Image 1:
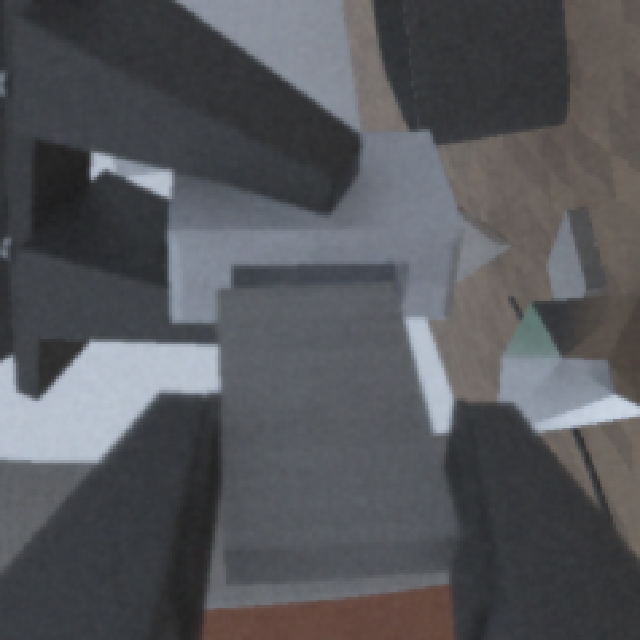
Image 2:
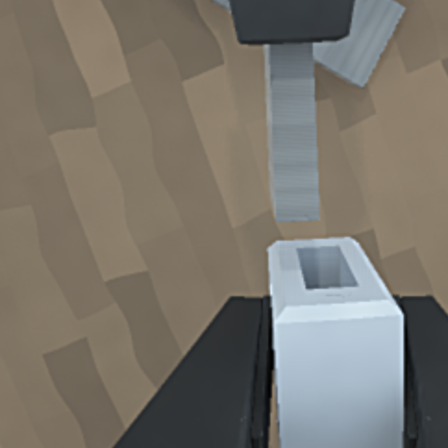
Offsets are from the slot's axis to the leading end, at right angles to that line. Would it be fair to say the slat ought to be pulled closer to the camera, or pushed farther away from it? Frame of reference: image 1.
pushed
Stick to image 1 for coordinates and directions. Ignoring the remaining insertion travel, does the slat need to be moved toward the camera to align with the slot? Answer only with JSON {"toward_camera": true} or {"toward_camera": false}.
{"toward_camera": false}
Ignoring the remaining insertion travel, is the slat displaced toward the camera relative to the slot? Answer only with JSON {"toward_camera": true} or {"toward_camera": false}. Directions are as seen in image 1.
{"toward_camera": true}
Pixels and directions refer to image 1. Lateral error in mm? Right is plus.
-2 mm
